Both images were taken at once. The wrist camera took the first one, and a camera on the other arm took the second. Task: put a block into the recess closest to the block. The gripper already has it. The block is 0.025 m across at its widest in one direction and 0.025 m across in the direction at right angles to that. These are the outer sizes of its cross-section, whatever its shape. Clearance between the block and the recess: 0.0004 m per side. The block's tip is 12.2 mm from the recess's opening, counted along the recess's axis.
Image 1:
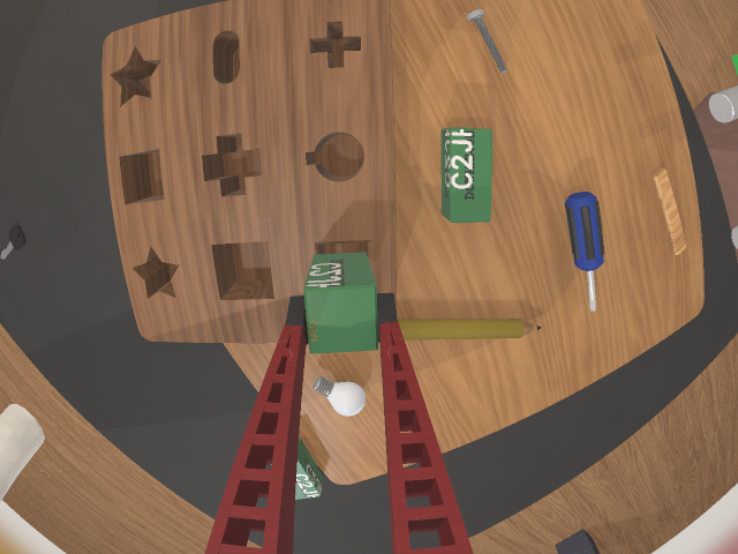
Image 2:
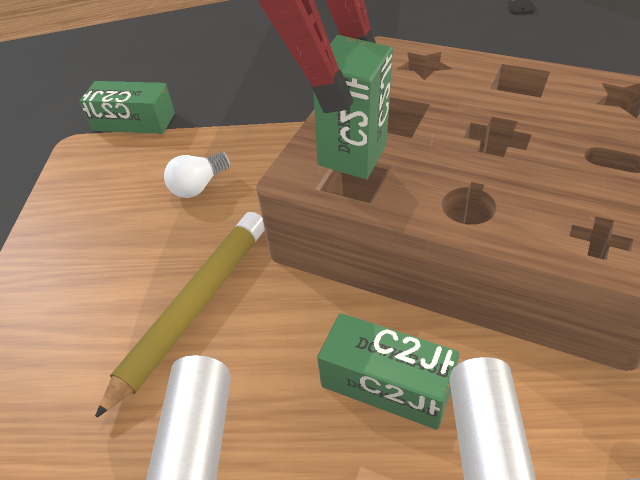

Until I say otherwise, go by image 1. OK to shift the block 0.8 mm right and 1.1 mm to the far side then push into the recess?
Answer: No. That move goes the wrong way. Tilt the block's tail end 3° left and 4° to the far side, pivoting on its tip. Shift the block 0.8 mm right and 1.1 mm to the near side. Then guide it straight in.
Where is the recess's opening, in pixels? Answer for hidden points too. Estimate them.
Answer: (344, 268)
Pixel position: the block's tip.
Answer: (341, 278)
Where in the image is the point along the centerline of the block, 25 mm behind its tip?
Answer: (341, 294)
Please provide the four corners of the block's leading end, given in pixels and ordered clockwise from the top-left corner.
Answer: (315, 256), (364, 253), (365, 299), (319, 301)
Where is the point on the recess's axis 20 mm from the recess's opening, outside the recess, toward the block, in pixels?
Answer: (342, 281)
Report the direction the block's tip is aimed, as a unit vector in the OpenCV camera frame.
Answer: [-0.08, -0.27, 0.96]
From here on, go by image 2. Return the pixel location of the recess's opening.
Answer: (354, 177)
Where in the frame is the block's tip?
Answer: (352, 156)
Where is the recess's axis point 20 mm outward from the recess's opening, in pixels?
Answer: (352, 145)
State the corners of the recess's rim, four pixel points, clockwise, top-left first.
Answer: (340, 156), (388, 167), (369, 200), (319, 188)
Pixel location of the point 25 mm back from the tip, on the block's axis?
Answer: (352, 115)
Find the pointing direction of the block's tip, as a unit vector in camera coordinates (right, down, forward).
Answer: [0.04, 0.62, 0.78]
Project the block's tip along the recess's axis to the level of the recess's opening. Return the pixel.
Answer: (353, 175)
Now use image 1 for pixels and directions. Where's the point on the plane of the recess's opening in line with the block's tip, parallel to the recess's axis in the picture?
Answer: (342, 270)
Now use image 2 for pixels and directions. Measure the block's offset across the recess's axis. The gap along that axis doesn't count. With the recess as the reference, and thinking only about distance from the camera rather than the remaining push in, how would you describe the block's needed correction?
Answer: Closer to the camera
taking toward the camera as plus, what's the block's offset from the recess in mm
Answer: -1.3 mm
